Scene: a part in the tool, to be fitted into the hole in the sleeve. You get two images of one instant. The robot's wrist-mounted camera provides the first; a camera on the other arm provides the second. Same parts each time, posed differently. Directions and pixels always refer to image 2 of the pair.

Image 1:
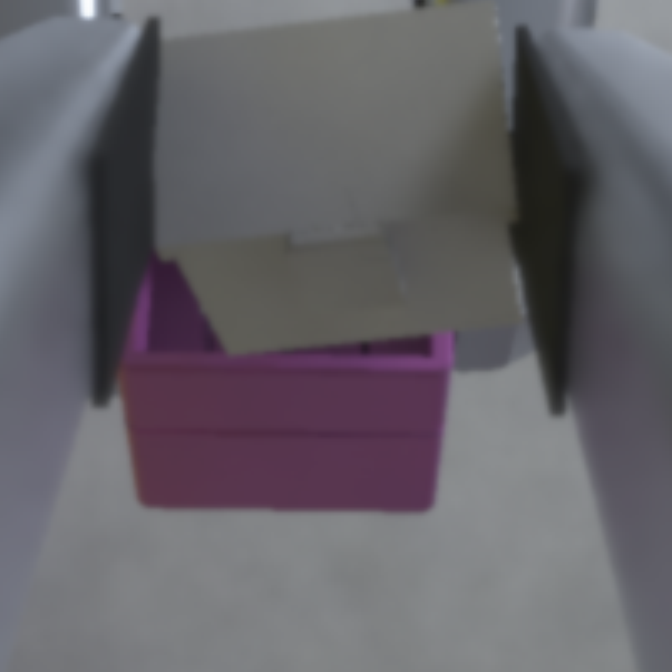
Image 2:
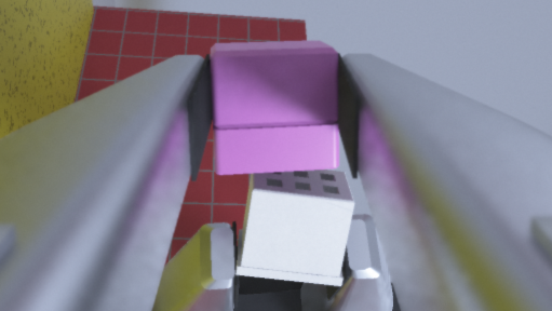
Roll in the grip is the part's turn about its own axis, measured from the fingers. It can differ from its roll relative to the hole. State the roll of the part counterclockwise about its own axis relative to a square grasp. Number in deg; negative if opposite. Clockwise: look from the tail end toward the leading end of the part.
4
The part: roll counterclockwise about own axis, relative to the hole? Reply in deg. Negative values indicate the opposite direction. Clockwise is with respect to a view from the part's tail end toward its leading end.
3
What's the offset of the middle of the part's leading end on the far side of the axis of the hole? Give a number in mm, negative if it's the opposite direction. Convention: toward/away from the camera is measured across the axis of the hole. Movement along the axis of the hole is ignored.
2
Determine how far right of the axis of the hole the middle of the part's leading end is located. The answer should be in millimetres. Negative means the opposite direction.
6
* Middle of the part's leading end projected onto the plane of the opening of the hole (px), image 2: (301, 156)
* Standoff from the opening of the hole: 5 mm

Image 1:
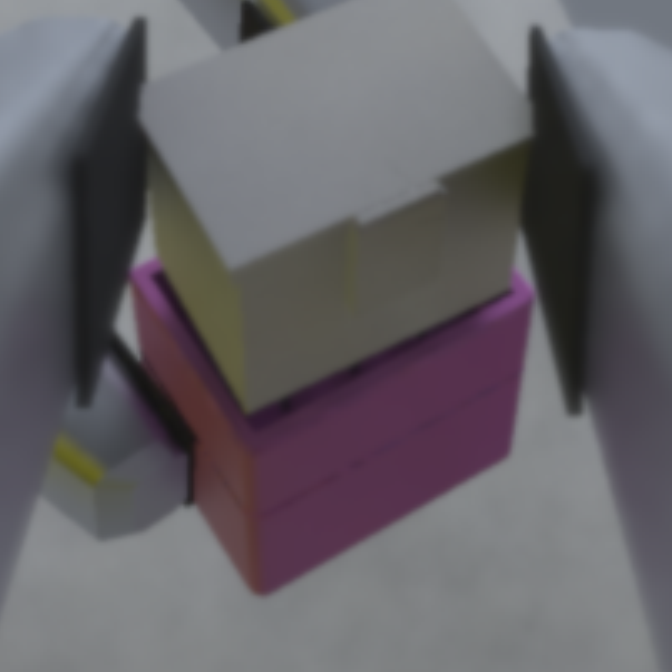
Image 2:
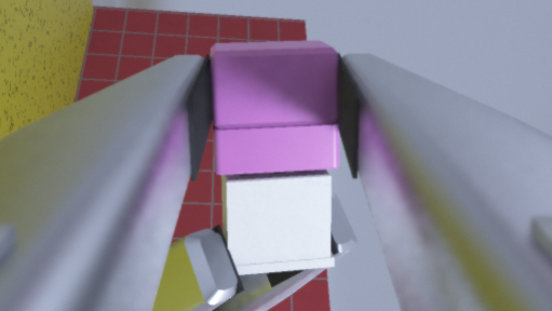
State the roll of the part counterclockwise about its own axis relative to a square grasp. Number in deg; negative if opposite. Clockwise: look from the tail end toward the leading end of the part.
29
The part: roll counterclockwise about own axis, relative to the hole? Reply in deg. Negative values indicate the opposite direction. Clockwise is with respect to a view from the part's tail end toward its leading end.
-3
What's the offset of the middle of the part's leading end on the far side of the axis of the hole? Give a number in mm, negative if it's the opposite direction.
0
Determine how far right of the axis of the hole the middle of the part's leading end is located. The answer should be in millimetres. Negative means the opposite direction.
0
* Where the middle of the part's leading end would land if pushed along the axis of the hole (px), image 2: (273, 159)
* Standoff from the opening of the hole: 1 mm

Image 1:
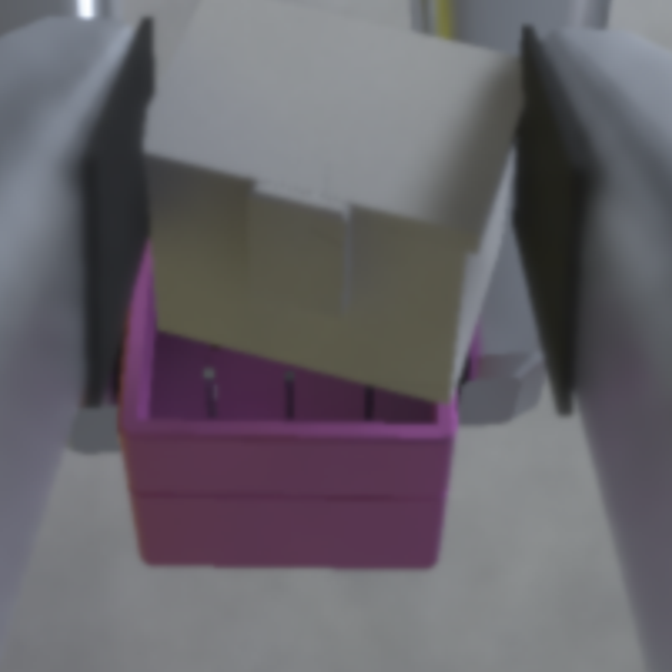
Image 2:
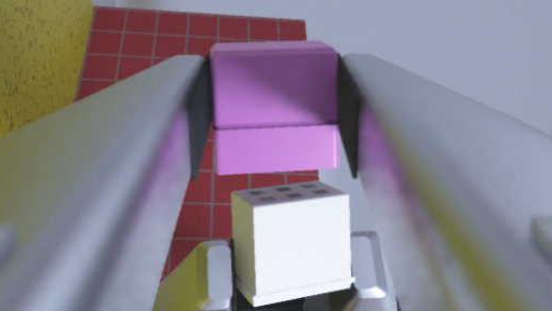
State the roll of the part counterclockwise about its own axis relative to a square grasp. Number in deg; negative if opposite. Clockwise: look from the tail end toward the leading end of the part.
-16
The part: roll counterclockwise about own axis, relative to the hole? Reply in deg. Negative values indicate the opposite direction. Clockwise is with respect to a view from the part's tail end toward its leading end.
-16
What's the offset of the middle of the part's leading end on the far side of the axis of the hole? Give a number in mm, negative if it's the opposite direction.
1
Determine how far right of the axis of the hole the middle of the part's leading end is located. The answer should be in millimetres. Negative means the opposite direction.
3
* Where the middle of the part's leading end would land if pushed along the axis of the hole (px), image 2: (288, 157)
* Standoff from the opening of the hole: 8 mm
